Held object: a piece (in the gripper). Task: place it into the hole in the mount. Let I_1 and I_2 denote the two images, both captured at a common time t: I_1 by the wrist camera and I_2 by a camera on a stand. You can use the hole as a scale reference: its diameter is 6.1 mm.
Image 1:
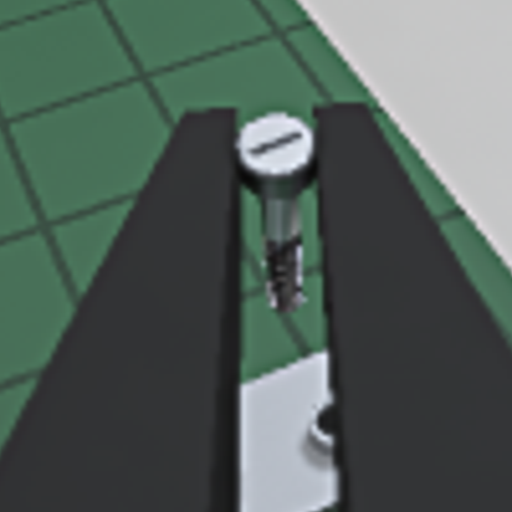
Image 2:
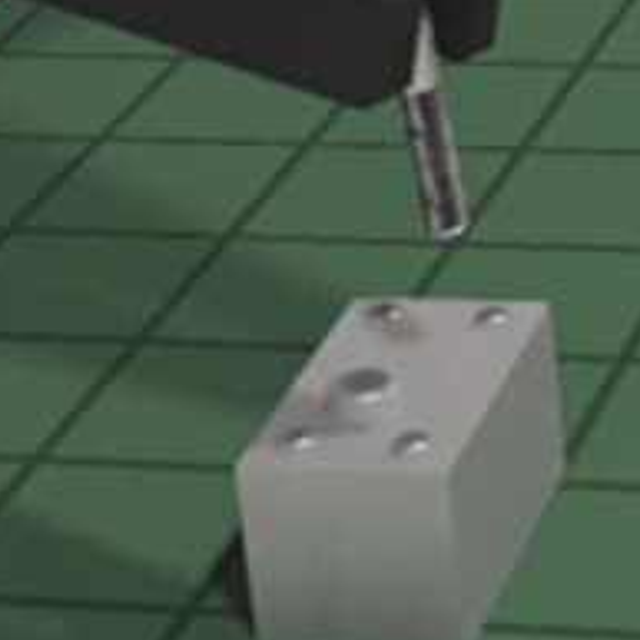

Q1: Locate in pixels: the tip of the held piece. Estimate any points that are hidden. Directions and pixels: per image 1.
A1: (285, 298)
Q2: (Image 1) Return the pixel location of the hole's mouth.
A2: (336, 420)
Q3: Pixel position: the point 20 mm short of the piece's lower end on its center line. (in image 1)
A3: (280, 212)
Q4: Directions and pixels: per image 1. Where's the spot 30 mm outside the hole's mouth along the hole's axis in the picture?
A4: (336, 294)
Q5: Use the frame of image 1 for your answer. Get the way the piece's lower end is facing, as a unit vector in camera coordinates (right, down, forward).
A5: [0.01, 0.66, 0.75]
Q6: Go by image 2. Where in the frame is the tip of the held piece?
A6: (446, 229)
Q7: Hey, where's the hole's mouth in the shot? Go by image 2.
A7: (363, 380)
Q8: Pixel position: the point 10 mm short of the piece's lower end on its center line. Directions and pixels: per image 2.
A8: (430, 144)
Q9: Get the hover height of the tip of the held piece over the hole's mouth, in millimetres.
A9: 18.0
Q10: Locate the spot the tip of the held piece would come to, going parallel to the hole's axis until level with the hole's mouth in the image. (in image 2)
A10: (461, 375)
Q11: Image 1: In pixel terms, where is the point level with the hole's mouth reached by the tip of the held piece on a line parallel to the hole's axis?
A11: (290, 371)
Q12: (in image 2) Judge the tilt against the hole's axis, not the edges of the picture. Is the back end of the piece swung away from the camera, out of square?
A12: Yes
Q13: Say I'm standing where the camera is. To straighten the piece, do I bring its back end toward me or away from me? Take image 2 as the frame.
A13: Toward
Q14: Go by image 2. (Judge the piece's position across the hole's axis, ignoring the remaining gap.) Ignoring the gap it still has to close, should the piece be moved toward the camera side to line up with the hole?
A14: No
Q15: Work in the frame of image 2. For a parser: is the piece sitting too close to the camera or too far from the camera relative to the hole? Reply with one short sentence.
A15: It is too close to the camera.
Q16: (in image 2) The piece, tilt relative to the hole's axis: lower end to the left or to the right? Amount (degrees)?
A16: 4° right
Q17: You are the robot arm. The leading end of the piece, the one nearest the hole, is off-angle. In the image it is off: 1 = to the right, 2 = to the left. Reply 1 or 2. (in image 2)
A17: 1
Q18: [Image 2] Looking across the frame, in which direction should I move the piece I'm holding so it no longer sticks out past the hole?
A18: To the left.
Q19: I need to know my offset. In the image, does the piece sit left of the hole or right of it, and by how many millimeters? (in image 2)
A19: Right of it, 11.0 mm
